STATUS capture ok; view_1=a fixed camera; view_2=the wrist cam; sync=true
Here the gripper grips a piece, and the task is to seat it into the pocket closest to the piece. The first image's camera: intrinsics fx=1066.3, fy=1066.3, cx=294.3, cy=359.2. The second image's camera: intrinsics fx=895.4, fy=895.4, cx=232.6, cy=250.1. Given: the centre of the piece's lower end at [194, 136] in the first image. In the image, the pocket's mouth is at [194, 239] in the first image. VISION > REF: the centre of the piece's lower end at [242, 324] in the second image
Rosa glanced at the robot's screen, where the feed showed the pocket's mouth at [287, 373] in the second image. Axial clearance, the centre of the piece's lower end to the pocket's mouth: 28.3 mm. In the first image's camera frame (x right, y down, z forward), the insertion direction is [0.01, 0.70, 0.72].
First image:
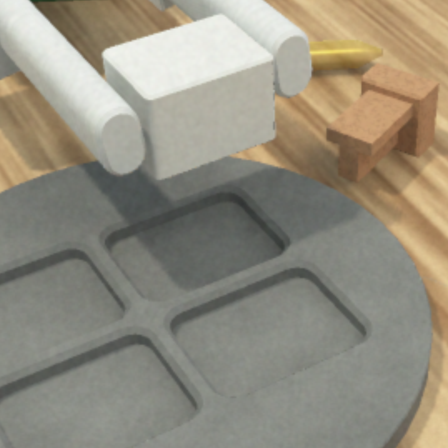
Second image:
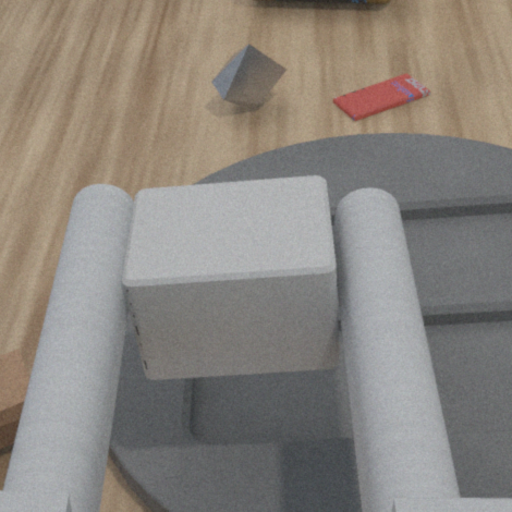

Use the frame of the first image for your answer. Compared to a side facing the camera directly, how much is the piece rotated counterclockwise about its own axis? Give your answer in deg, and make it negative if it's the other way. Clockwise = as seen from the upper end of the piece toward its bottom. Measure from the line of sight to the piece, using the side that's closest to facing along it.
25
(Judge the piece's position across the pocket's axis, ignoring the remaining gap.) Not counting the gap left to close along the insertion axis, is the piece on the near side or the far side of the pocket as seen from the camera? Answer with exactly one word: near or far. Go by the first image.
far
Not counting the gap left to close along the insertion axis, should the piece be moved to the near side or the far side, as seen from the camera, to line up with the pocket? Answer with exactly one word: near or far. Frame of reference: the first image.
near
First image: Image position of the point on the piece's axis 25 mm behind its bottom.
[187, 60]
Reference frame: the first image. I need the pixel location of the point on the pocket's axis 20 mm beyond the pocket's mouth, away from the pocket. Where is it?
[189, 186]
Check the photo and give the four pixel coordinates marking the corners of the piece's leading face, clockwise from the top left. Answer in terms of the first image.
[116, 133], [227, 95], [274, 139], [159, 181]
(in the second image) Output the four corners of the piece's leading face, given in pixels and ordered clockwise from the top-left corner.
[159, 286], [326, 274], [336, 368], [149, 379]
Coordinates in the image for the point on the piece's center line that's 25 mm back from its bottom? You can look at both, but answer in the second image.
[229, 234]
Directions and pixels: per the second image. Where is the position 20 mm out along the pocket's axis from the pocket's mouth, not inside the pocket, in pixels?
[282, 314]
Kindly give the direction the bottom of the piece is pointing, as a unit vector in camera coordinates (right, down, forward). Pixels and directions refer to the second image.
[0.10, 0.76, 0.64]
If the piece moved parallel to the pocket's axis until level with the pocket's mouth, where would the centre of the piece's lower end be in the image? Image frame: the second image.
[253, 409]
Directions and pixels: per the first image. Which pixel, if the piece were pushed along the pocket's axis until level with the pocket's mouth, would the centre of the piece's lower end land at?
[201, 212]
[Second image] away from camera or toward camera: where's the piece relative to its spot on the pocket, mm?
toward camera, 10.0 mm
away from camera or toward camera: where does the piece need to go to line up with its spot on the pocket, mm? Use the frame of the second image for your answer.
away from camera, 10.0 mm
